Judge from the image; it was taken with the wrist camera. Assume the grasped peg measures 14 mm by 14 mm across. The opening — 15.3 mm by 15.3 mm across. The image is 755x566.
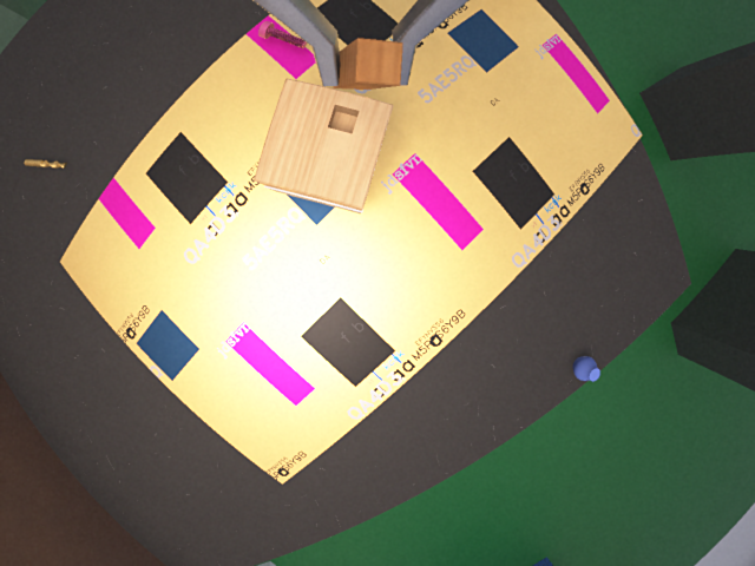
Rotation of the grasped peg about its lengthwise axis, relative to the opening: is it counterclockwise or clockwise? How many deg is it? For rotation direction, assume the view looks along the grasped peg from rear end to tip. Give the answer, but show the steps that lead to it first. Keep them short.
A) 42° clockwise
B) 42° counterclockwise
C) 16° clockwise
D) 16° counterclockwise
Across its tip, its midline runs from [350, 87] to [351, 57]
Matched to the opening, that would run from [345, 87] to [356, 58]
So it's rolled about 16° counterclockwise
Final answer: D
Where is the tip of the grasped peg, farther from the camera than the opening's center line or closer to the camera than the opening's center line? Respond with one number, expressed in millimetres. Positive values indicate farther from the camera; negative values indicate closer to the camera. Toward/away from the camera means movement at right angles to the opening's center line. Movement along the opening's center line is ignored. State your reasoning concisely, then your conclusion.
Tip at [350, 72], opening at [343, 119]
Gap along the axis ≈ 75.8 mm
Pushed straight in, it lands at [349, 120]
Its miss has a component of 2.0 px closer to the camera
Scale that way ≈ 1.57 px/mm
Offset = 2.0 / 1.57 = 1.3 mm
Final answer: -1.3
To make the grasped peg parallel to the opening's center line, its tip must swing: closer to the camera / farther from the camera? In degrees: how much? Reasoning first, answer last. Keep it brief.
Tip at [350, 72]
30 mm back along its center line: [370, 65]
If it were straight, that would be at [351, 38]
The difference has a component of 23.9 px closer to the camera
At about 2.61 px/mm, that's 23.9 / 2.61 = 9.2 mm
Its rear end leans asin(9.2 / 30) = 18° that way, so its tip points farther from the camera
Final answer: 18° closer
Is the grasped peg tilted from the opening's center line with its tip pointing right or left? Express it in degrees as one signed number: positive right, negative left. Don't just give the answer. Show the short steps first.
Tip at [350, 72]
30 mm back along its center line: [370, 65]
If it were straight, that would be at [351, 38]
The difference has a component of 18.9 px right
At about 3.11 px/mm, that's 18.9 / 3.11 = 6.1 mm
Its rear end leans asin(6.1 / 30) = 12° that way, so its tip points left
Final answer: -12
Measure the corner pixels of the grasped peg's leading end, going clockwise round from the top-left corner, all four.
[335, 56], [367, 58], [365, 88], [334, 87]
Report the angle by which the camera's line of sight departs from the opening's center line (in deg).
16
